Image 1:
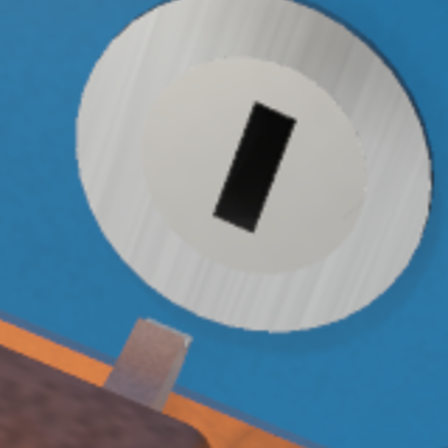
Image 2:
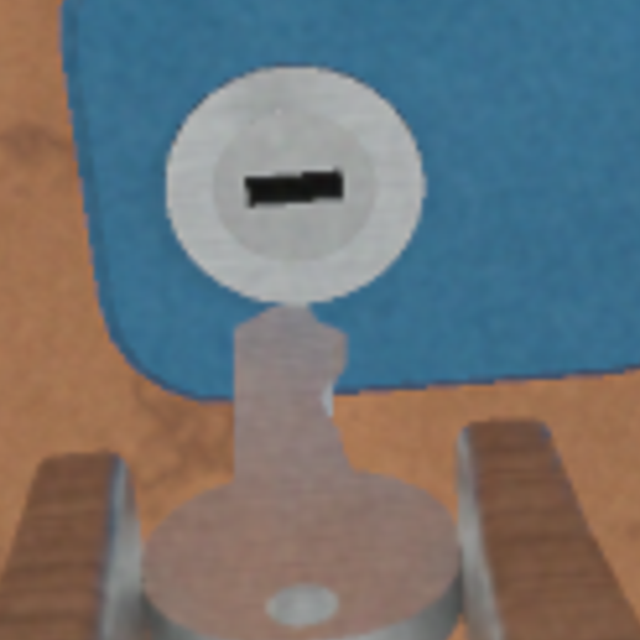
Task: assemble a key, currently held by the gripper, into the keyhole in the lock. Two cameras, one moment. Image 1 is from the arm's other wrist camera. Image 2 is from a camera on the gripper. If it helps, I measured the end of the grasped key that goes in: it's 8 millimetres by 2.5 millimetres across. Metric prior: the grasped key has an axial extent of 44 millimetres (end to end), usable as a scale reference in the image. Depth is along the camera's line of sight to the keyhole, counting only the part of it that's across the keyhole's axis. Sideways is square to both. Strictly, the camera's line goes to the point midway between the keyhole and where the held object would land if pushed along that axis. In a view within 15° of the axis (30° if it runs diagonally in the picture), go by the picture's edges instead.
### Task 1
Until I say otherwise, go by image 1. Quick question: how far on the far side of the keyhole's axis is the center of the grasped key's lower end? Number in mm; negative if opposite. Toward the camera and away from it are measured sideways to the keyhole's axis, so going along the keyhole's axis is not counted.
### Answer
0.7
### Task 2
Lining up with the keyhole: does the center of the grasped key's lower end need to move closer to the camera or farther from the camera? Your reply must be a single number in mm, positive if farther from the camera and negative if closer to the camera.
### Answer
-0.7
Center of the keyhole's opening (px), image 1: (254, 168)
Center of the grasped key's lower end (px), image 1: (163, 345)
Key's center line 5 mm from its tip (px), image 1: (141, 385)
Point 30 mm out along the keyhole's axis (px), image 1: (139, 368)
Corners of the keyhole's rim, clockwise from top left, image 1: (254, 100), (297, 119), (253, 233), (212, 215)
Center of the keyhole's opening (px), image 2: (294, 188)
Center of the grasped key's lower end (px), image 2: (291, 320)
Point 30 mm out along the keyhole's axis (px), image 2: (303, 344)
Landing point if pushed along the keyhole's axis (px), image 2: (285, 193)
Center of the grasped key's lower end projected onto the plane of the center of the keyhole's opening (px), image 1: (256, 181)
